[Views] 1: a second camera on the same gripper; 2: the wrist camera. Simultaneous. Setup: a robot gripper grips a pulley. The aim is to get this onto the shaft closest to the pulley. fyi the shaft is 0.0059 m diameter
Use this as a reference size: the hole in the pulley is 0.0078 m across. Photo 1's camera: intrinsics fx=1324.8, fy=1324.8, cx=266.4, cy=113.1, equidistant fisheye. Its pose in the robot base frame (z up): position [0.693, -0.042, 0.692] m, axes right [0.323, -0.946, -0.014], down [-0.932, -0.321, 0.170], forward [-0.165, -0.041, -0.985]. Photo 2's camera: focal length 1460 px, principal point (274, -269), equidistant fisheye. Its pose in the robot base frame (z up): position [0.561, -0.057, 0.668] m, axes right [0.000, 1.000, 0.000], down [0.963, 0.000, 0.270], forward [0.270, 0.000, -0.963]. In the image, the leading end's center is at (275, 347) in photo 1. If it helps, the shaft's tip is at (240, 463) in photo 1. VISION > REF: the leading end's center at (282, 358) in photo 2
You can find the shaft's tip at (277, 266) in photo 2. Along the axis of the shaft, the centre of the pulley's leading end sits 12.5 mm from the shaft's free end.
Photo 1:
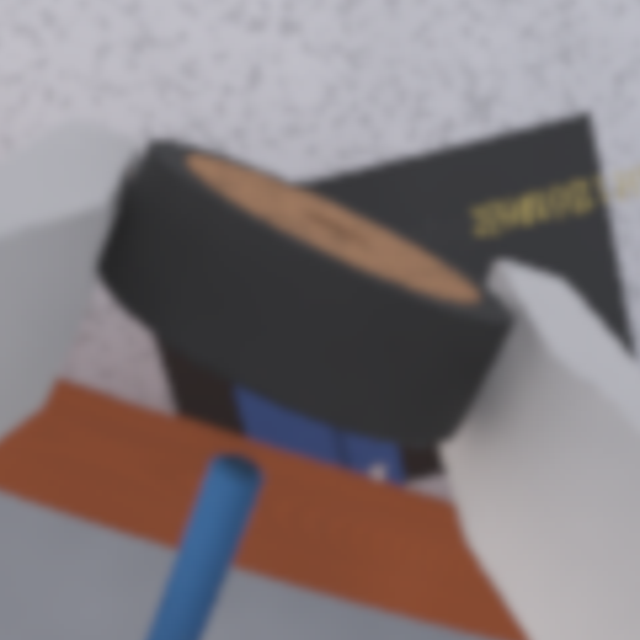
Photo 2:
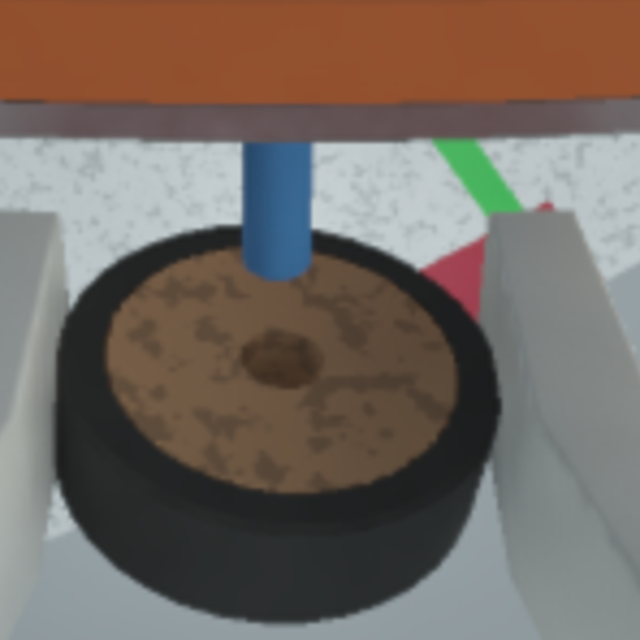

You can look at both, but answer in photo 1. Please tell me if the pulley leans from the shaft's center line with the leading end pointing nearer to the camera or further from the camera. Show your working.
Leading end at (275, 347)
10 mm back along its center line: (317, 261)
If it were straight, that would be at (307, 259)
The difference has a component of 2.4 px further from the camera
At about 2.54 px/mm, that's 2.4 / 2.54 = 0.9 mm
Its tail end leans asin(0.9 / 10) = 5° that way, so its leading end points nearer to the camera
So: nearer
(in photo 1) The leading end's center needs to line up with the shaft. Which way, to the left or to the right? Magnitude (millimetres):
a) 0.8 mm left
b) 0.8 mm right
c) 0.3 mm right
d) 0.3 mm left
b
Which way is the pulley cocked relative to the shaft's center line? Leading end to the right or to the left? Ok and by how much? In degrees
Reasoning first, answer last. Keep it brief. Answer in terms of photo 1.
Leading end at (275, 347)
10 mm back along its center line: (317, 261)
If it were straight, that would be at (307, 259)
The difference has a component of 10.2 px to the right
At about 9.92 px/mm, that's 10.2 / 9.92 = 1.0 mm
Its tail end leans asin(1.0 / 10) = 6° that way, so its leading end points to the left
So: left, 6 degrees
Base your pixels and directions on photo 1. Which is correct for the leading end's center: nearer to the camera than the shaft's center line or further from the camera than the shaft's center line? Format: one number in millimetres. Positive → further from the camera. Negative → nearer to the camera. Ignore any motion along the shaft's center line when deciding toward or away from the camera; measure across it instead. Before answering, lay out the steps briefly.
Photo 1: leading end at (275, 347), shaft at (240, 463)
Photo 2: leading end at (282, 358), shaft at (277, 266)
Let g be the gap along the axis, d the offset away from photo 1's camera, and s the offset to the right in photo 1
s ≈ -0.8 mm
In photo 1 it looks 12.3 mm out along the axis: 0.91 g + 0.41 d = 12.3
In photo 2 it looks 8.7 mm out along the axis: 0.8 g - 0.59 d + 0.07 s = 8.7
Solving: g = 12.5 mm, d = 2.2 mm
So: 2.2
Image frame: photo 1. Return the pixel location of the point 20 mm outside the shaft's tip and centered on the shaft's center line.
(304, 290)
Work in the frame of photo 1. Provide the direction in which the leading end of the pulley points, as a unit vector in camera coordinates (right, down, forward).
[-0.43, 0.90, 0.08]
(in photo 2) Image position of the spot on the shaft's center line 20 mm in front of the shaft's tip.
(276, 433)
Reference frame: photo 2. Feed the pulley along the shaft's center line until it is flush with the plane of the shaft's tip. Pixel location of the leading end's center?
(283, 251)
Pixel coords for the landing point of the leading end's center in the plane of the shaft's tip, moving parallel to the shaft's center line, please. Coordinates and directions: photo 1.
(236, 452)
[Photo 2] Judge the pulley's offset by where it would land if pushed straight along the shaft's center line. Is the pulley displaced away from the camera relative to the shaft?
Yes
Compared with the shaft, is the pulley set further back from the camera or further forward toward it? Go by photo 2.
Further back
